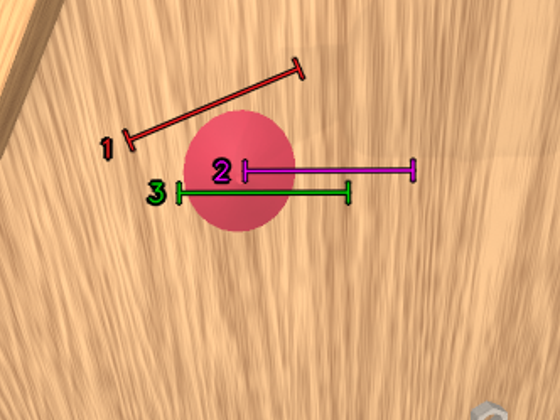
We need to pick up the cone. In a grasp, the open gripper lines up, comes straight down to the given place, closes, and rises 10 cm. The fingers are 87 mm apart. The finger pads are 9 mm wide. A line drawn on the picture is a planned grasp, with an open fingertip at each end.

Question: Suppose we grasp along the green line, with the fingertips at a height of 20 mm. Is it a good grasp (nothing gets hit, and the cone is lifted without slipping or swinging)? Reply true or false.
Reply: false
